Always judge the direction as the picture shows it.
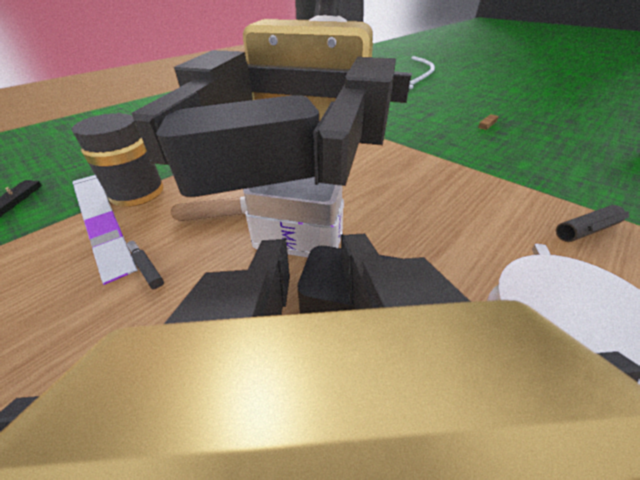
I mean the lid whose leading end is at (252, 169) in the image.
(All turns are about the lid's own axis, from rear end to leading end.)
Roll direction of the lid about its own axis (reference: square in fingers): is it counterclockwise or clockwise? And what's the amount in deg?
26.7° counterclockwise
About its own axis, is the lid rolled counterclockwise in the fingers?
yes
